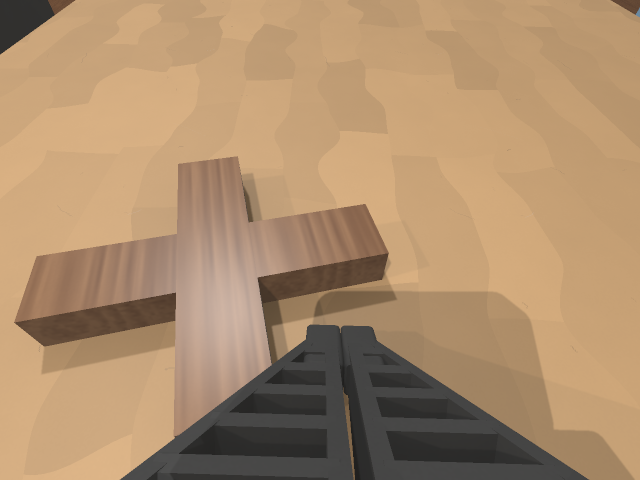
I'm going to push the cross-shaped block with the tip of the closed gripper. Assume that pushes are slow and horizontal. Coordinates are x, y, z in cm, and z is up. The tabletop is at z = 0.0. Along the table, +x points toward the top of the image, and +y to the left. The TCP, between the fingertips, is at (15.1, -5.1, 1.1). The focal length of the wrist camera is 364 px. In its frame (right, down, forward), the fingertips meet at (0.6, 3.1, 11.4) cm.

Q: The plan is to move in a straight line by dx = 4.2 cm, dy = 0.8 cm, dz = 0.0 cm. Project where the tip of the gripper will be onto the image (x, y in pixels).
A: (314, 238)

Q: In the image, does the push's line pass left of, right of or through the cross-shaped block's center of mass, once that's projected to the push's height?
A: Right of it

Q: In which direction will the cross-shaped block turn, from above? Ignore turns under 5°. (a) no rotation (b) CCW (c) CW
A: b
